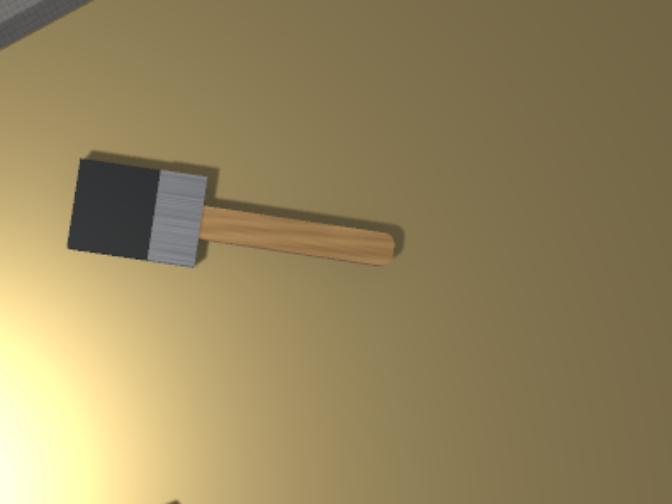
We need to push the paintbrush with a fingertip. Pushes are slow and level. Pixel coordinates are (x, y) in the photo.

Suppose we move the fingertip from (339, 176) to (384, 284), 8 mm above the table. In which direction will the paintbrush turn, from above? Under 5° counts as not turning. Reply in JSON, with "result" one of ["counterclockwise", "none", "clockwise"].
{"result": "clockwise"}
